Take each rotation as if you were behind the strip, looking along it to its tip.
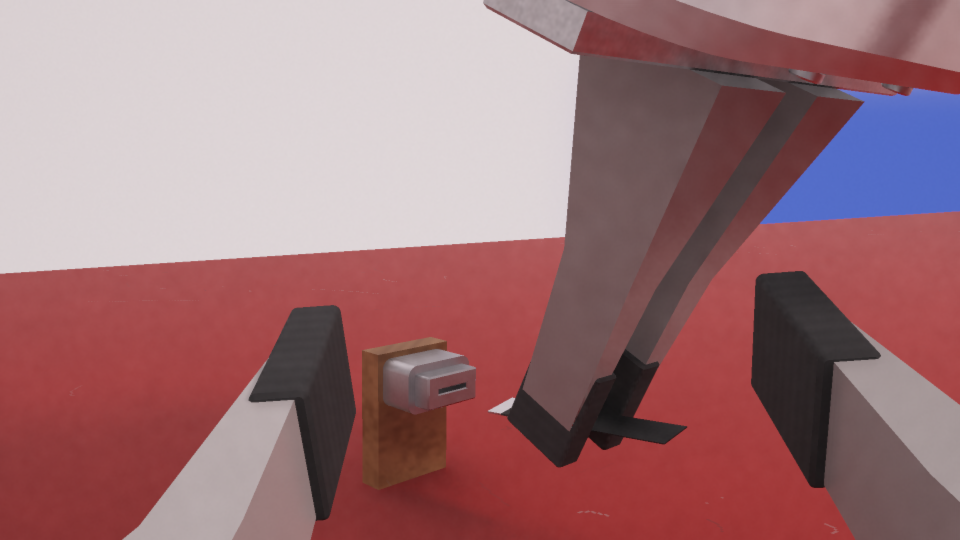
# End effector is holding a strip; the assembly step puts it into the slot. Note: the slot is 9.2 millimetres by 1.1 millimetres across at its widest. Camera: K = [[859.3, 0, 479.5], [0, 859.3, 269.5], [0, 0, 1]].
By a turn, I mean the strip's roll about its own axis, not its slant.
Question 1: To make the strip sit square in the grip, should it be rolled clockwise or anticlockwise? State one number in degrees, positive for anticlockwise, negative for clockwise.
-9.4
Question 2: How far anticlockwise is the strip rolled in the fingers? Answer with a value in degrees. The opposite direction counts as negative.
+9.4
